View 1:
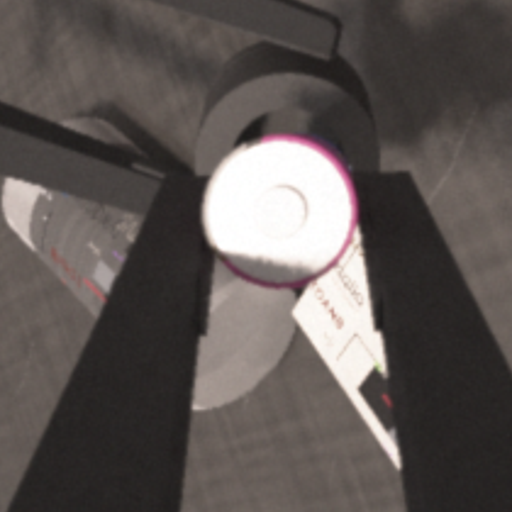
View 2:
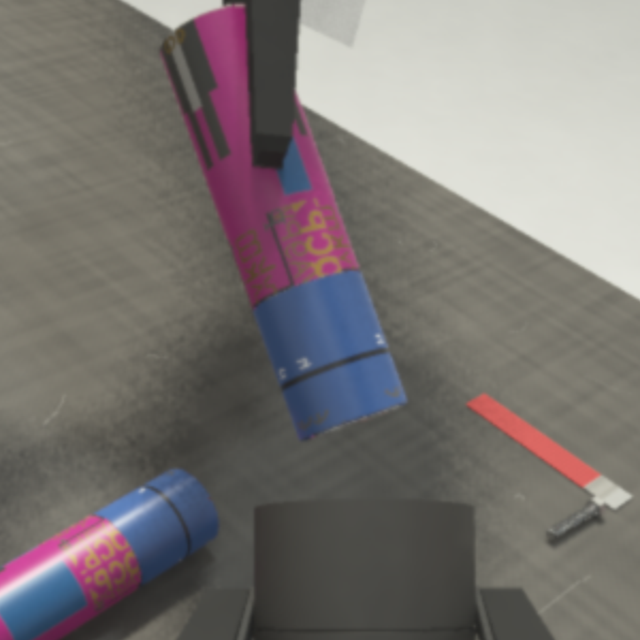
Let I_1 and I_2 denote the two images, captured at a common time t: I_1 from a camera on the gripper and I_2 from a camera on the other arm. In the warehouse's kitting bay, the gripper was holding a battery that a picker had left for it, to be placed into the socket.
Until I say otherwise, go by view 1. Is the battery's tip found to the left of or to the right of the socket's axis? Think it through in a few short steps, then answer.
Tip at [300, 185], socket at [288, 162]
Gap along the axis ≈ 13.8 mm
Pushed straight in, it lands at [299, 156]
Its miss has a component of 11.3 px right
Scale that way ≈ 5.42 px/mm
Offset = 11.3 / 5.42 = 2.1 mm
Final answer: Right
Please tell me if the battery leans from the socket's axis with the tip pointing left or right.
Right
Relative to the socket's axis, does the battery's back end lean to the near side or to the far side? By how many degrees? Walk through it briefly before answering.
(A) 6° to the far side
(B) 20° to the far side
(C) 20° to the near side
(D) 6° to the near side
If it were straight, the battery would be seen about 23° from end-on
It's seen about 3° from end-on
Its back end leans 23 - 3 = 20° to the near side, so its tip points to the far side
Final answer: C
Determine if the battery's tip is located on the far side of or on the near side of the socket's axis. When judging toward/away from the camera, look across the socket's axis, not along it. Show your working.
View 1: tip at [300, 185], socket at [288, 162]
View 2: tip at [354, 423], socket at [364, 508]
Let g be the gap along the axis, d the offset away from view 1's camera, and s the offset to the right in view 1
s ≈ 2.1 mm
In view 1 it looks 4.2 mm out along the axis: 0.38 g + 0.93 d - 0.01 s = 4.2
In view 2 it looks 13.6 mm out along the axis: 1.0 g - 0.02 d - 0.08 s = 13.6
Solving: g = 13.7 mm, d = -1.1 mm
Final answer: Near side
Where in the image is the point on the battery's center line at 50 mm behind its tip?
[286, 204]
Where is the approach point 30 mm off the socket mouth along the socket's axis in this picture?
[289, 233]
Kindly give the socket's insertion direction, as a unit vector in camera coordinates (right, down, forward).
[-0.04, -0.31, 0.95]
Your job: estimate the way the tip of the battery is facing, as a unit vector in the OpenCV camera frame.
[0.01, 0.05, 1.00]
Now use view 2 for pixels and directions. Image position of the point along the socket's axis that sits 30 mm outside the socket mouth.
[363, 321]
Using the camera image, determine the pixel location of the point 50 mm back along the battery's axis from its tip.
[247, 125]
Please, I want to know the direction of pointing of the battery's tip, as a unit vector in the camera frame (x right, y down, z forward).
[0.34, 0.94, 0.03]
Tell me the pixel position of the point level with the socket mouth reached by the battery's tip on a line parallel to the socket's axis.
[354, 509]
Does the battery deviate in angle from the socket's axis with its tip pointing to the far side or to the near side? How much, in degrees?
Far side, 8°
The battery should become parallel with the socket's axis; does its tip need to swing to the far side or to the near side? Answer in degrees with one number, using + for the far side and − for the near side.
-8
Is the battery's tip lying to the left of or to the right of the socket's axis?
Left
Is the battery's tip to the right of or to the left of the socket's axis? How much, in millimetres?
Left, 1.6 mm
